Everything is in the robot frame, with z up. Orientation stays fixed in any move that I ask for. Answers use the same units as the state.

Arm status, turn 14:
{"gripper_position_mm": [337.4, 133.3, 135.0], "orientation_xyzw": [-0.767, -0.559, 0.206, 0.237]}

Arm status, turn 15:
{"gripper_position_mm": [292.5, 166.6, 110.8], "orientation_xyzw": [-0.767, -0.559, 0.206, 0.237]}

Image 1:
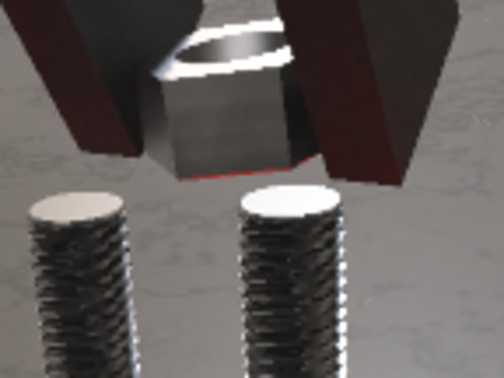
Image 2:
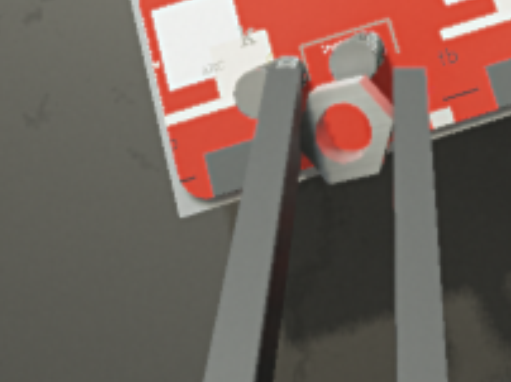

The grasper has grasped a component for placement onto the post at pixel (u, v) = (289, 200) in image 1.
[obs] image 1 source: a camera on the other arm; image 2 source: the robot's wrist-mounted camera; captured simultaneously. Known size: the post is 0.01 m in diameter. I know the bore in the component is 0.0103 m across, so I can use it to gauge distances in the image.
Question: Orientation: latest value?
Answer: [-0.767, -0.559, 0.206, 0.237]

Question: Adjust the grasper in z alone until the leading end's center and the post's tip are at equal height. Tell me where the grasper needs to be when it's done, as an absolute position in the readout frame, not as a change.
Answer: [292.5, 166.6, 102.6]

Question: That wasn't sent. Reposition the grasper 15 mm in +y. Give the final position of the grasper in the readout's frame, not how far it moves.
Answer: [292.5, 181.6, 110.8]

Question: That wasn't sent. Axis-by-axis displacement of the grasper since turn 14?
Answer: [-44.9, 33.3, -24.2]
